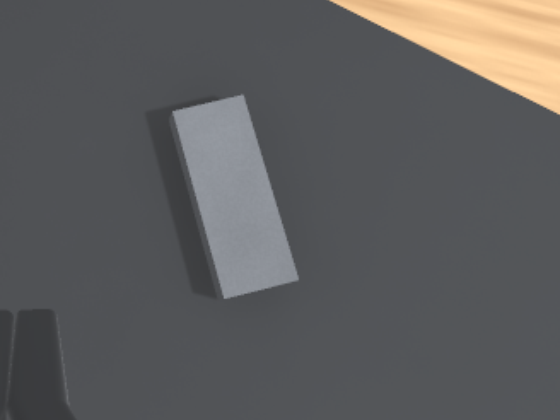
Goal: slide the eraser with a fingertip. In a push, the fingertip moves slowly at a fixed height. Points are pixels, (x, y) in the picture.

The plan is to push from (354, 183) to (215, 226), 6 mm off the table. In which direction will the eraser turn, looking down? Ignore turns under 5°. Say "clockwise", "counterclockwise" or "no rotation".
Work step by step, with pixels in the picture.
In the picture, it goes mostly left.
The center of mass is at (230, 195).
The push's line passes below the center of mass.
Pushing left, below the center of mass, turns it clockwise.
Answer: clockwise
